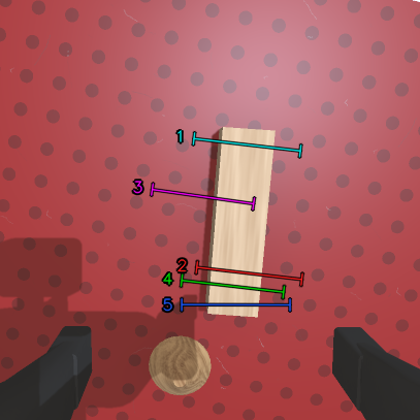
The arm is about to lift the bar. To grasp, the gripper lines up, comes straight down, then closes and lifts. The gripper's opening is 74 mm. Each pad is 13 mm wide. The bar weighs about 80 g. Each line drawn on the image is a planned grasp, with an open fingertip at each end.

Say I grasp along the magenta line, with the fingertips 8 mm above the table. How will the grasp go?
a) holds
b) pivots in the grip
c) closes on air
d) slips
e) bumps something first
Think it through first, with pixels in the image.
Open fingertips: (152, 189) and (253, 203)
Way in: a finger hits the bar at (266, 219).
Answer: e
